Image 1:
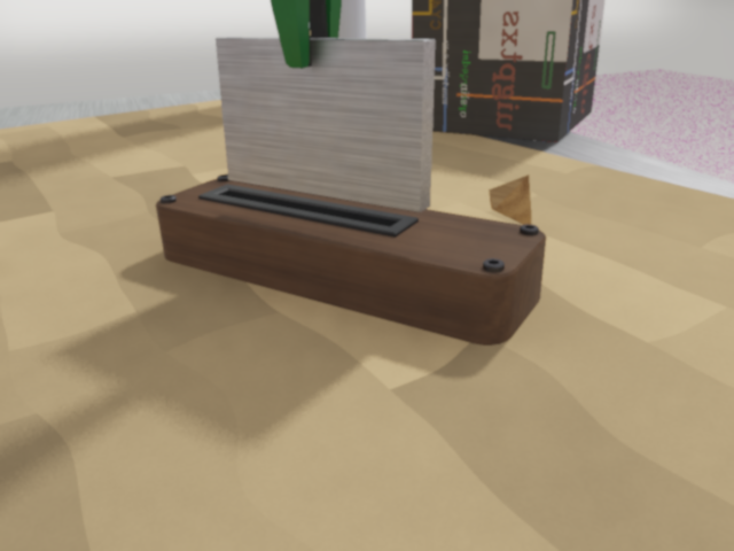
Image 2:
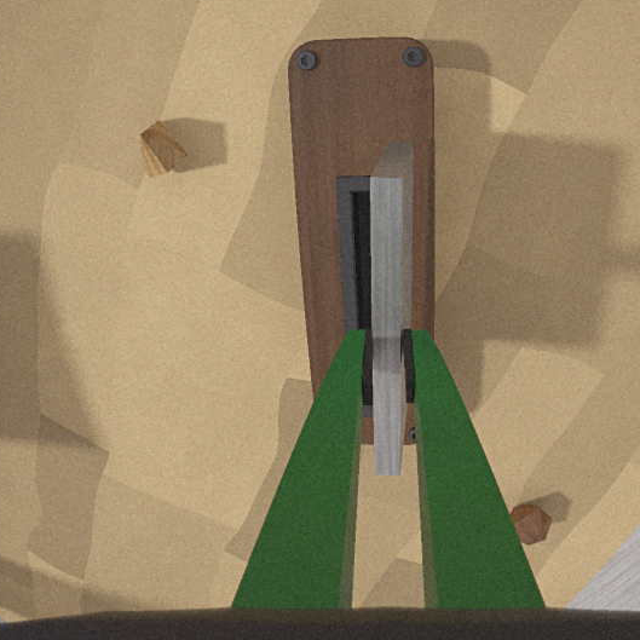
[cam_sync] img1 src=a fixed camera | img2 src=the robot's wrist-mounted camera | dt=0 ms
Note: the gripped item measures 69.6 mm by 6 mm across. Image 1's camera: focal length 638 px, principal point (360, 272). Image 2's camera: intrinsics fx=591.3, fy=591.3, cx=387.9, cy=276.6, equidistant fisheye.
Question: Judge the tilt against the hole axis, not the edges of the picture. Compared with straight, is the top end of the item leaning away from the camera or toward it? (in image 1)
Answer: Away
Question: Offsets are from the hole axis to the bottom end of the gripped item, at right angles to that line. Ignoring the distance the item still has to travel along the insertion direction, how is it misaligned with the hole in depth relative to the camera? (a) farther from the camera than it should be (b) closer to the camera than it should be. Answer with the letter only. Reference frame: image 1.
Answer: b
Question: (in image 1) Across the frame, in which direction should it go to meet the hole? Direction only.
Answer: left
